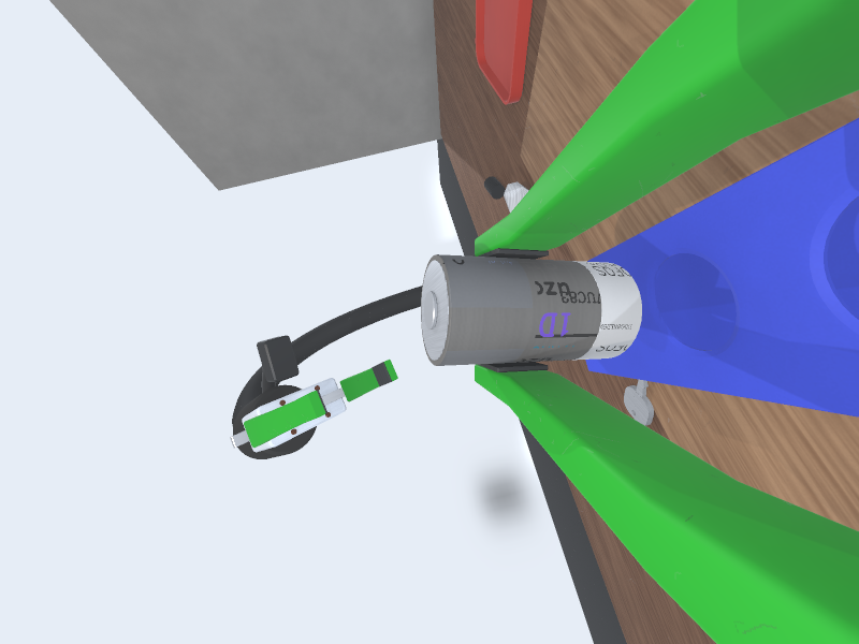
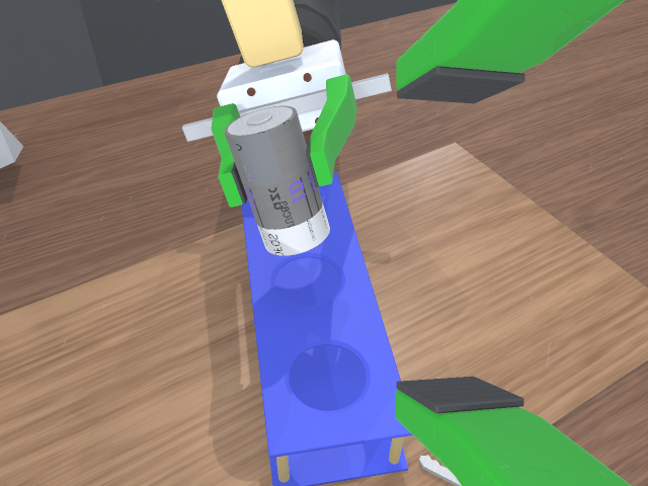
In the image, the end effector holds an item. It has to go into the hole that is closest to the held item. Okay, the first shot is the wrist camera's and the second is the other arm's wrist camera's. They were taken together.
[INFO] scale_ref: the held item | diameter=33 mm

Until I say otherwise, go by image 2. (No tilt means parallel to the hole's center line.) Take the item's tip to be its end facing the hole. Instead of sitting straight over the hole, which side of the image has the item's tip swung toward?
Right
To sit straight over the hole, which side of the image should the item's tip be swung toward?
Left
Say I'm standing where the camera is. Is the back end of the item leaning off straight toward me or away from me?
Away
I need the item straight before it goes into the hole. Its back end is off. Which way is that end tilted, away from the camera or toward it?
Away from the camera.
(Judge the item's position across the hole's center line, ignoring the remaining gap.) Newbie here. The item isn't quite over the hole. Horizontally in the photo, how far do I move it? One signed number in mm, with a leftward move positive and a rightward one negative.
-4.8 mm
